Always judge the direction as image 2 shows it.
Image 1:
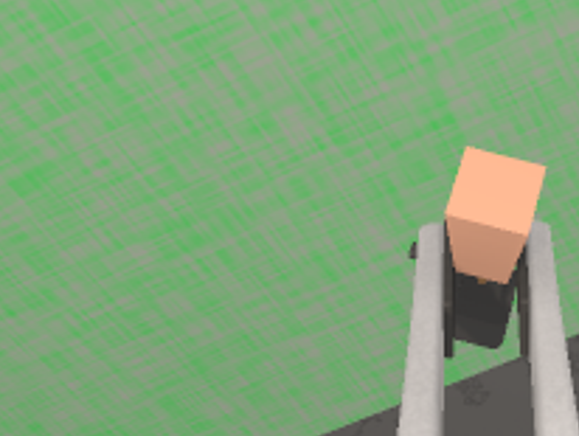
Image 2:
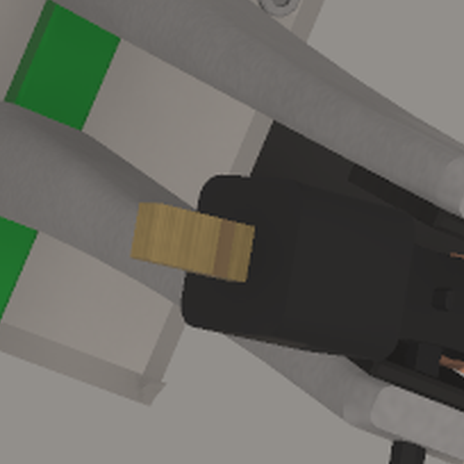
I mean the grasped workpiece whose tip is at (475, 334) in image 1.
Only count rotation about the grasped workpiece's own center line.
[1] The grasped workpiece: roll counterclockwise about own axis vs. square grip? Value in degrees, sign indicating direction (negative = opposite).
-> 16
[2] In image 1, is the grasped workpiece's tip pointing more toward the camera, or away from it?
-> away
